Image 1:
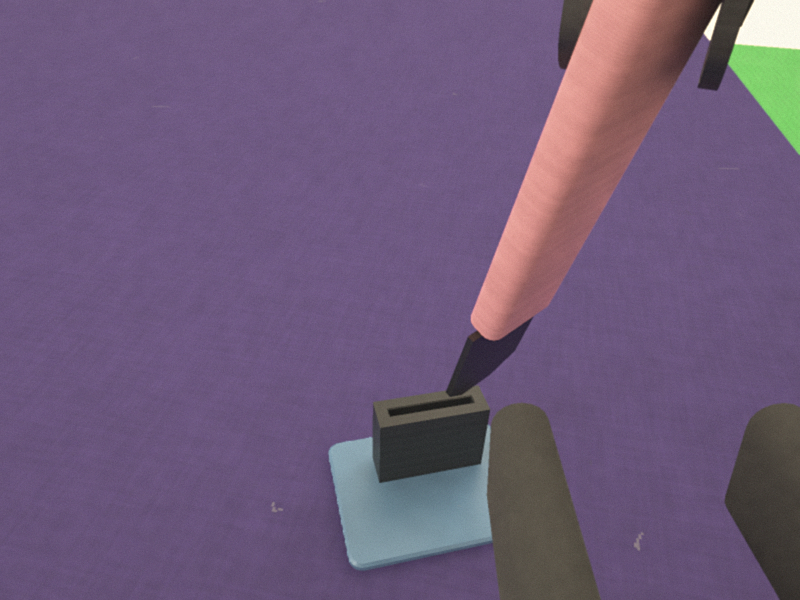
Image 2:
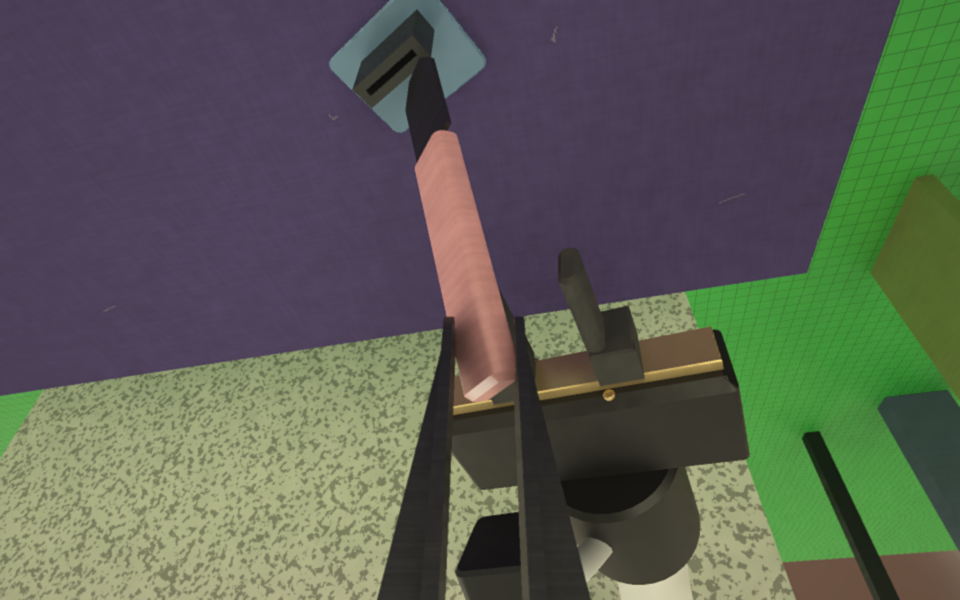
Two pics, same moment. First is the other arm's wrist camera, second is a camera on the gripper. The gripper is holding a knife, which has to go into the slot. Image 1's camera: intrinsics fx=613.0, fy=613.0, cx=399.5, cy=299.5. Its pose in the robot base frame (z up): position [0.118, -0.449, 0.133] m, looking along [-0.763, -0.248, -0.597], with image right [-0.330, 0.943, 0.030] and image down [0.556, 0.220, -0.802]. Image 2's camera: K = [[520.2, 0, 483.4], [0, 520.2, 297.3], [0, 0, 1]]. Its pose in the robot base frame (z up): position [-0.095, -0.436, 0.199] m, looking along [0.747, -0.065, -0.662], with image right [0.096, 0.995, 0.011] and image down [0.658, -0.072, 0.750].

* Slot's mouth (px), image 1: [431, 405]
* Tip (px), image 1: [475, 383]
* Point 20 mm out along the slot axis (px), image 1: [435, 354]
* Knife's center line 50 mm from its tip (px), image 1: [523, 284]
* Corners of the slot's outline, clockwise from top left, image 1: [388, 409], [471, 395], [474, 402], [390, 416]
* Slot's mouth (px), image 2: [390, 73]
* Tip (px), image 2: [415, 70]
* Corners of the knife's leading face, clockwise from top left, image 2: [419, 57], [421, 57], [411, 82], [408, 81]
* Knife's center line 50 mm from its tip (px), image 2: [441, 177]
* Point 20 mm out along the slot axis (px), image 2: [384, 99]
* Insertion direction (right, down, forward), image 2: [-0.01, -0.75, 0.66]
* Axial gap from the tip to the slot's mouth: 8.9 mm
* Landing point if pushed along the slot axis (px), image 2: [417, 59]
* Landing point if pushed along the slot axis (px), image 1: [472, 405]
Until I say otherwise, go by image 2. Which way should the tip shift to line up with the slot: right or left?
Left
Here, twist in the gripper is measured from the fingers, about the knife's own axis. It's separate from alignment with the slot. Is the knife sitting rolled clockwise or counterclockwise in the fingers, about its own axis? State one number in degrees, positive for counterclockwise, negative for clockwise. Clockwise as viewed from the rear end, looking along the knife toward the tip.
-28
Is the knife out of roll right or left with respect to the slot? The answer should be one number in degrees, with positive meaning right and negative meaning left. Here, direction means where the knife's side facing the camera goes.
-26
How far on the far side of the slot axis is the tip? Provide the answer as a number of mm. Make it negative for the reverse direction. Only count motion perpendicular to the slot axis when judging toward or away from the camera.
-8.5
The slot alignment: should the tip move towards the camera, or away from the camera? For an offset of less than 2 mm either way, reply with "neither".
Away
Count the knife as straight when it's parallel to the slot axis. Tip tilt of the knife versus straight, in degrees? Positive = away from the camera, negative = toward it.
-12°
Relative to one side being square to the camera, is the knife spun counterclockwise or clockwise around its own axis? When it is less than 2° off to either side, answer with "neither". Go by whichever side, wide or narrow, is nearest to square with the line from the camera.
Clockwise
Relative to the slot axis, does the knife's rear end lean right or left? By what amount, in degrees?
Right, 17°
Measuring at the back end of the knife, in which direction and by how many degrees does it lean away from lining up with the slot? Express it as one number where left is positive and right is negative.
-17°
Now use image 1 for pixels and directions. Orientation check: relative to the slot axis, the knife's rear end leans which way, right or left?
Right
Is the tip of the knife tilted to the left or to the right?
The tip is tilted to the left.
